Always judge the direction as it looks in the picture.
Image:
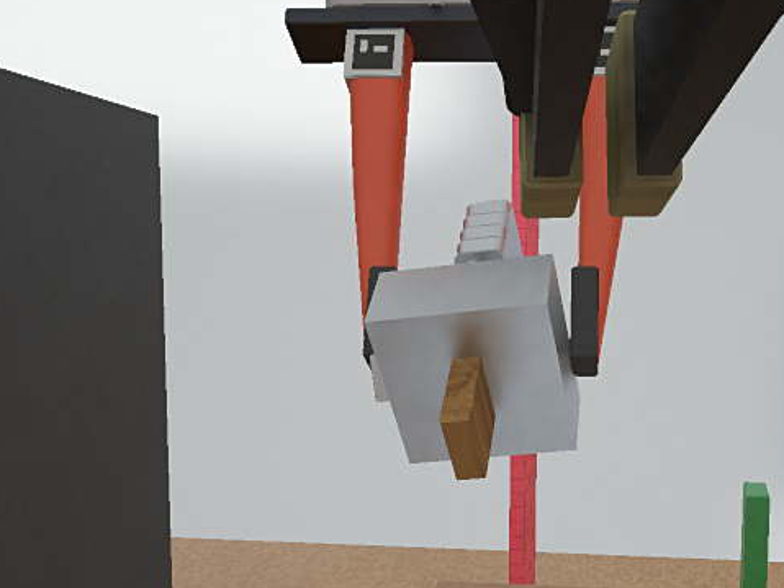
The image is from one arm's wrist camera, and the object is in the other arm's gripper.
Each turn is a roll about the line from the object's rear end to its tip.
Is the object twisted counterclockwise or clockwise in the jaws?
Counterclockwise
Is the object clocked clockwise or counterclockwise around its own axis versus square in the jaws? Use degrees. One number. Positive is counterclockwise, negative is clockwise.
8
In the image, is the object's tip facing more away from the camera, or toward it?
Toward
